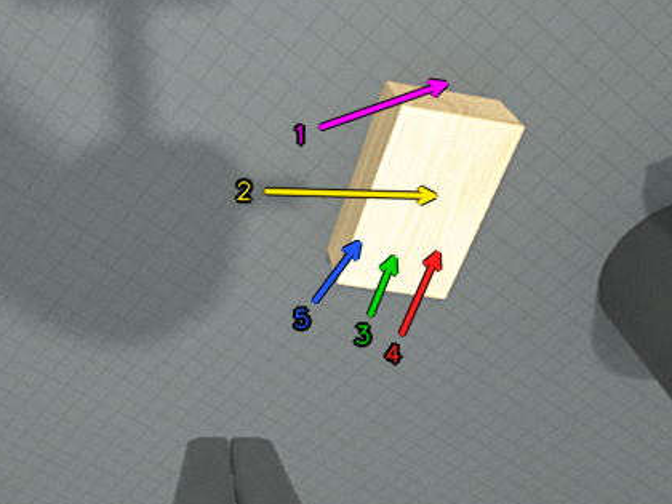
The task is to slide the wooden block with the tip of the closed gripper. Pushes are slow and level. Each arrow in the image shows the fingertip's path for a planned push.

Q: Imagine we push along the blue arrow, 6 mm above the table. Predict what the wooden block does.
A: It slides along with almost no turn.
